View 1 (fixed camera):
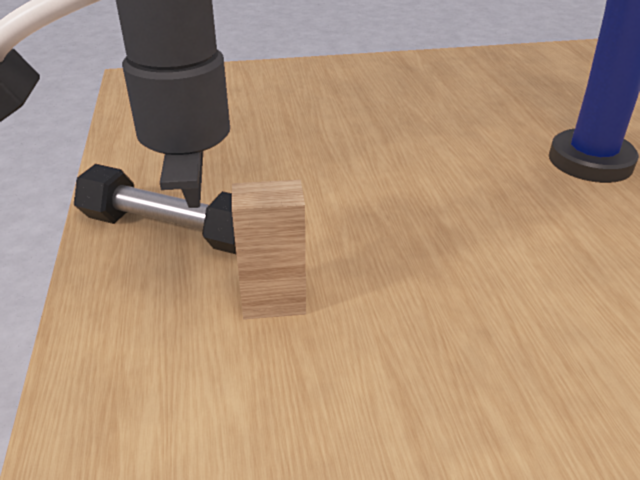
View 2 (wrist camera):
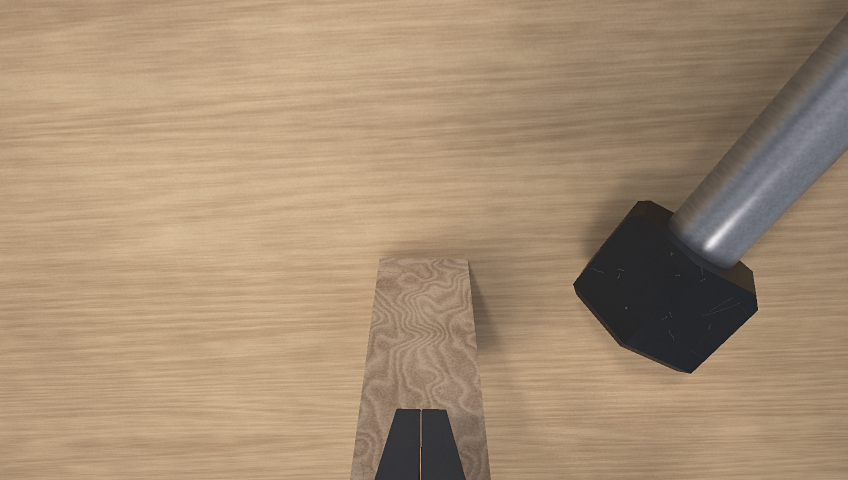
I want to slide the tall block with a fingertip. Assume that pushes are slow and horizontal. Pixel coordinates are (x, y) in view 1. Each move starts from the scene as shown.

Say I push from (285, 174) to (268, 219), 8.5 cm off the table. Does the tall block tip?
Yes.

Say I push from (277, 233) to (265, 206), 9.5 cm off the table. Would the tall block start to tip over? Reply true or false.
true

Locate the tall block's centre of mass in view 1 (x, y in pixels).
(270, 252)
